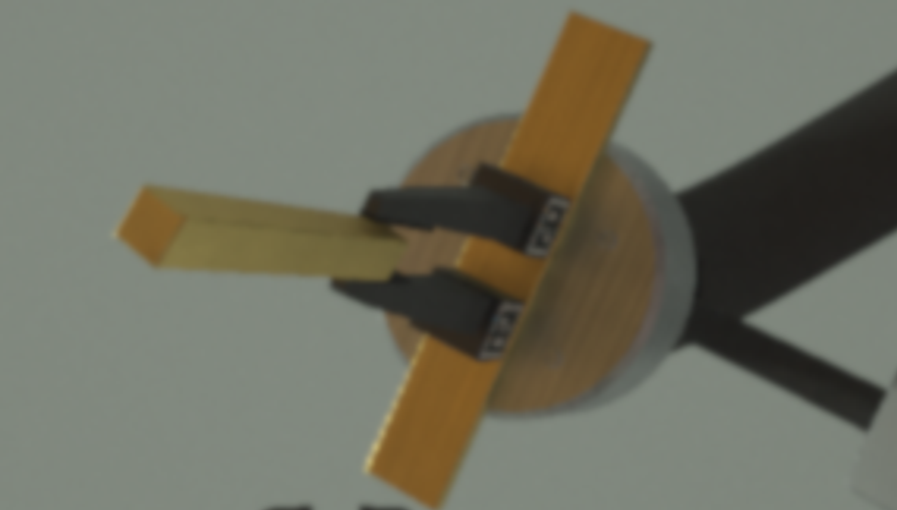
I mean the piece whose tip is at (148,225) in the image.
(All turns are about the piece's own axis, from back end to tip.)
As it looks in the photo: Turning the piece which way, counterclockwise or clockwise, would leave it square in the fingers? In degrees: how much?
10° counterclockwise
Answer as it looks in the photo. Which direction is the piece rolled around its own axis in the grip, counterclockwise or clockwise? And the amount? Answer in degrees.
10° clockwise
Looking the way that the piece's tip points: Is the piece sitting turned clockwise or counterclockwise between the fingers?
counterclockwise
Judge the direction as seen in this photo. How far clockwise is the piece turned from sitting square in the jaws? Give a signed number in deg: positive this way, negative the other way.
10
